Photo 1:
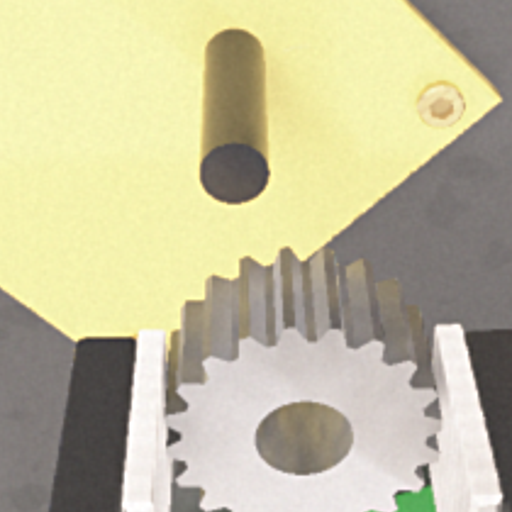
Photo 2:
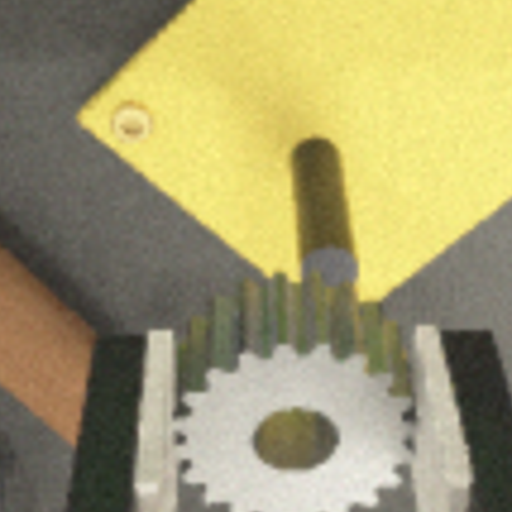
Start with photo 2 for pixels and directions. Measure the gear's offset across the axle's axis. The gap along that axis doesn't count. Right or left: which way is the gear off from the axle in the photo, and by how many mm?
Left, 5.2 mm
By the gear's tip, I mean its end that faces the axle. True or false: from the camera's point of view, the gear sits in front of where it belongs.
True
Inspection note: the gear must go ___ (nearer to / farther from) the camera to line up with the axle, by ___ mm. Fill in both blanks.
Farther from, 5.5 mm
